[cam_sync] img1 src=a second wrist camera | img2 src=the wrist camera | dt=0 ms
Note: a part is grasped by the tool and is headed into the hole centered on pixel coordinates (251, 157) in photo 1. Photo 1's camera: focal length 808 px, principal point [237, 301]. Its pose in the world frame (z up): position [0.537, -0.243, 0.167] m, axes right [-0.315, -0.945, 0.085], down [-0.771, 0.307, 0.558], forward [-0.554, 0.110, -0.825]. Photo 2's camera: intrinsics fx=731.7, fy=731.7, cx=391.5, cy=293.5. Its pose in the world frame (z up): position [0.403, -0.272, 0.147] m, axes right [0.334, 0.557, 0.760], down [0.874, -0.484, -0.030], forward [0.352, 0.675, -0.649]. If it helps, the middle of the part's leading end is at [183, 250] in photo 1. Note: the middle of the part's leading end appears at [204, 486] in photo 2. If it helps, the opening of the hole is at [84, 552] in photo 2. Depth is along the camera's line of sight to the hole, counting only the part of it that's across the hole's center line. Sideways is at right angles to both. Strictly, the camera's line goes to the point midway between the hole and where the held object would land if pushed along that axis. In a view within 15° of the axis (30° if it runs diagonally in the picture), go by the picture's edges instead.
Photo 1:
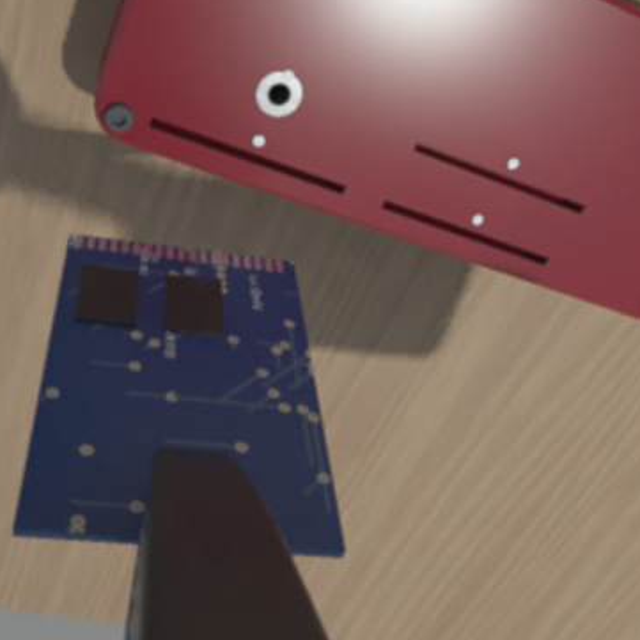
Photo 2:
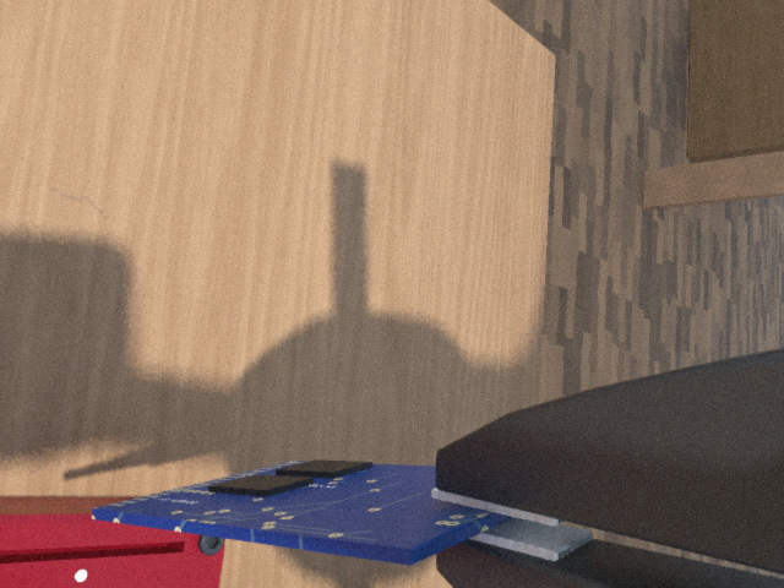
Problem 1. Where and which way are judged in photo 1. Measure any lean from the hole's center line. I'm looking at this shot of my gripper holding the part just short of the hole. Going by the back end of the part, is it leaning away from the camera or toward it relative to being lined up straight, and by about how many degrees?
Away from the camera, 5°
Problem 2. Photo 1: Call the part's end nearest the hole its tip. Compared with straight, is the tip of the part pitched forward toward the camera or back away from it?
The tip is pitched forward toward the camera.
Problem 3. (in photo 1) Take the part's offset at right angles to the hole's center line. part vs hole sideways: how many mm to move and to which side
15.1 mm, right
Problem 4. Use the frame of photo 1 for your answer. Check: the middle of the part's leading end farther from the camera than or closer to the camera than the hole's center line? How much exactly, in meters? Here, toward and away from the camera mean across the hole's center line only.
farther, 0.0077 m
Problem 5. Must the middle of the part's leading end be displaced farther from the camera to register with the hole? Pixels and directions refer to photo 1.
no
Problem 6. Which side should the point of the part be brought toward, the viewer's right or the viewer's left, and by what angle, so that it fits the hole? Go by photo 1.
The viewer's left, 2°
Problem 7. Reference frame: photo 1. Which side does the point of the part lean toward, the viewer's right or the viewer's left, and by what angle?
The viewer's right, 2°
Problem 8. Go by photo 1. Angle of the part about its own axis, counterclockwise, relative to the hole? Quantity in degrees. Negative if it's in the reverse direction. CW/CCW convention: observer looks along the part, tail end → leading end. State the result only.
12
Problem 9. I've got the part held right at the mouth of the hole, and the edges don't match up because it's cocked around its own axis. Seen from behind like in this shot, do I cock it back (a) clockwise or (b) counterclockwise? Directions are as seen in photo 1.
a
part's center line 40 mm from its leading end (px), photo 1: [183, 412]
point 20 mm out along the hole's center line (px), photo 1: [262, 204]
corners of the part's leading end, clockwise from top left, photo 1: [70, 232], [292, 260], [290, 267], [69, 240]
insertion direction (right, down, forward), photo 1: [-0.09, -0.56, 0.83]
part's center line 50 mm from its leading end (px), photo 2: [436, 503]
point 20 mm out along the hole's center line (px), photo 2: [145, 577]
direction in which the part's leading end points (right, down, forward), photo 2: [-0.77, 0.12, 0.63]
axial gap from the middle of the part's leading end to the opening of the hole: 0.0187 m
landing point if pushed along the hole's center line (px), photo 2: [145, 472]
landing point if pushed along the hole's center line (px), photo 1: [180, 203]
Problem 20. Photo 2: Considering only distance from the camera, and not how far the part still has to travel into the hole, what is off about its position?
It is too far from the camera
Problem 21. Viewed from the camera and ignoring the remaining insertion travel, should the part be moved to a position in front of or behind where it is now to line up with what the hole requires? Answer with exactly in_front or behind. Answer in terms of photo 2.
in_front
